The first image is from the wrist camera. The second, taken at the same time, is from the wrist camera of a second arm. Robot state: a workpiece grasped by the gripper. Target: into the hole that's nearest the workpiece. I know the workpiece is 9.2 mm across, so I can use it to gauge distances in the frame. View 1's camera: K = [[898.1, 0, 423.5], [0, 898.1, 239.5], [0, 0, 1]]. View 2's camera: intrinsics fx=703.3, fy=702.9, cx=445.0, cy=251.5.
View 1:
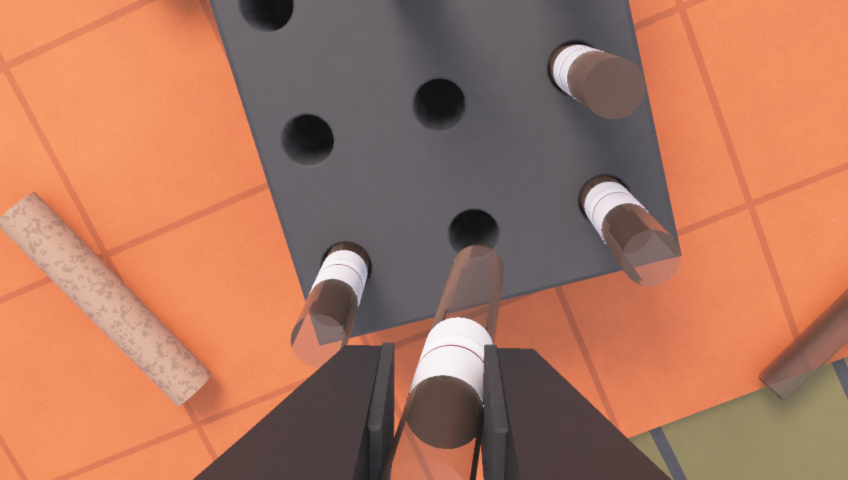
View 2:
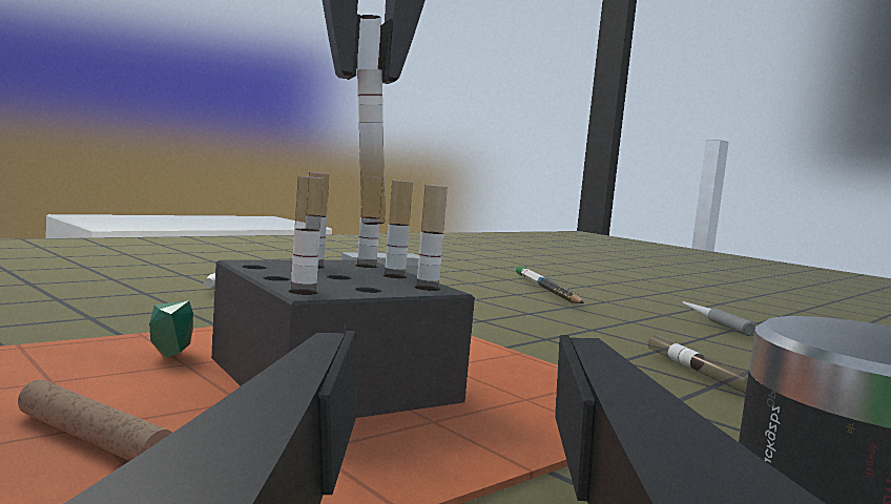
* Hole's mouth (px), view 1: [473, 234]
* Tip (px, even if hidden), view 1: [478, 268]
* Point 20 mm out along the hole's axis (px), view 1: [477, 261]
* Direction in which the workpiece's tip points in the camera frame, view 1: [0.13, -0.26, 0.96]
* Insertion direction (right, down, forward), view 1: [0.02, -0.26, 0.97]
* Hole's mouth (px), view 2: [368, 289]
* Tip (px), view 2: [373, 223]
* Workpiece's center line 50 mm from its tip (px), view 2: [370, 91]
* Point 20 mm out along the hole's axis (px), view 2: [372, 239]
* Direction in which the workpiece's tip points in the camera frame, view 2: [0.01, 0.99, 0.16]
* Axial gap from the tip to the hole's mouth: 26.3 mm
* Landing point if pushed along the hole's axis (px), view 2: [368, 289]
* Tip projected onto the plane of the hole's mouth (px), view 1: [473, 232]

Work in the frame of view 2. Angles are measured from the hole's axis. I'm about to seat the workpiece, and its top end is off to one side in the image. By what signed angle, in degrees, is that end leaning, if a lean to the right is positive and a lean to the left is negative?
-6°

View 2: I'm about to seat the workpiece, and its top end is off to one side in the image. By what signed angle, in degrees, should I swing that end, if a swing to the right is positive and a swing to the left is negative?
6°

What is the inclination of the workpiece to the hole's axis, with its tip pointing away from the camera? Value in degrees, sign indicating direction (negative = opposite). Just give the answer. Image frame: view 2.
1

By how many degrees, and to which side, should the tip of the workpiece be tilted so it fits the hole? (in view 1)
6° to the left
